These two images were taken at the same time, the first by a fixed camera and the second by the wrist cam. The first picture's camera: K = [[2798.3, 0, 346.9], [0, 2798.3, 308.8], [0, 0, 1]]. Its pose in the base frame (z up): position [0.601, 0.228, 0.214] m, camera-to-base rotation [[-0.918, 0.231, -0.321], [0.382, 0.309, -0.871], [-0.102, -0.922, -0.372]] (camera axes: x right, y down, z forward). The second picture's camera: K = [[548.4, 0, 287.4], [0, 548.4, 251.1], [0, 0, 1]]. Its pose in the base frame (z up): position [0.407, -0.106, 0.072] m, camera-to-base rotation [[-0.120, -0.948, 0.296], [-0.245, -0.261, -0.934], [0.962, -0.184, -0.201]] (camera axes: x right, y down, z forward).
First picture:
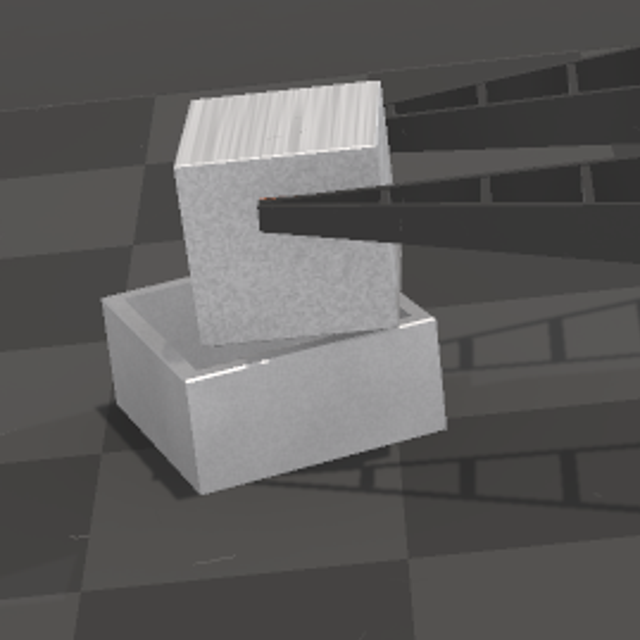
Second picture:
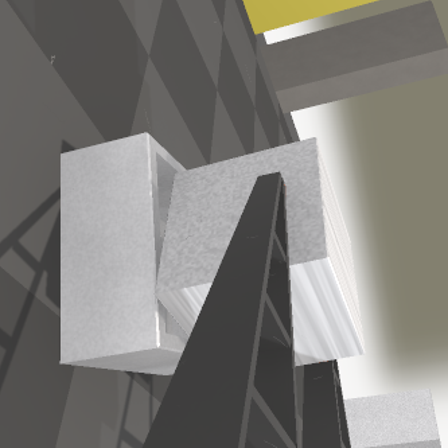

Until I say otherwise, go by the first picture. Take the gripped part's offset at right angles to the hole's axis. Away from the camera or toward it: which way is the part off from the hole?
toward

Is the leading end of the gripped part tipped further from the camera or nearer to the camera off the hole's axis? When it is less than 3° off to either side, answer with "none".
none

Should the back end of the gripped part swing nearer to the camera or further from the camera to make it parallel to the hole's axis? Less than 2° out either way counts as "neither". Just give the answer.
neither

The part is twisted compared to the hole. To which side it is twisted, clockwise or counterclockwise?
Clockwise

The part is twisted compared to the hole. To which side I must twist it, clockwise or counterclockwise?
Counterclockwise

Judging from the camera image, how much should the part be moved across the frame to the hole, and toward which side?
7.6 mm toward the left

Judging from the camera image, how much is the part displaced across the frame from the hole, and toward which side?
7.6 mm toward the right
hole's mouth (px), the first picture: (264, 307)
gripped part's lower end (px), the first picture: (304, 299)
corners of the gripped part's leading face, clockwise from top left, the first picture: (216, 272), (401, 253), (399, 328), (201, 348)
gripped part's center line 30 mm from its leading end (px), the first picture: (283, 147)
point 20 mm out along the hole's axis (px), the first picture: (251, 206)
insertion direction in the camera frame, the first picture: [0.10, 0.92, 0.37]
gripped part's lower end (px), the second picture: (198, 277)
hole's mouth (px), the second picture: (198, 261)
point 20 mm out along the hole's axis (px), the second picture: (274, 246)
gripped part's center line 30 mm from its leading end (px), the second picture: (320, 250)
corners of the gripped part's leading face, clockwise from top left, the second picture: (173, 173), (229, 265), (222, 379), (153, 294)
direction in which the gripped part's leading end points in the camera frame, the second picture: [-0.96, 0.21, 0.20]
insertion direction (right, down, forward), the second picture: [-0.96, 0.18, 0.20]
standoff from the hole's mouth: 2.0 mm
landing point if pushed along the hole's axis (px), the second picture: (190, 278)
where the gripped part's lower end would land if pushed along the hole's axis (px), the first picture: (305, 309)
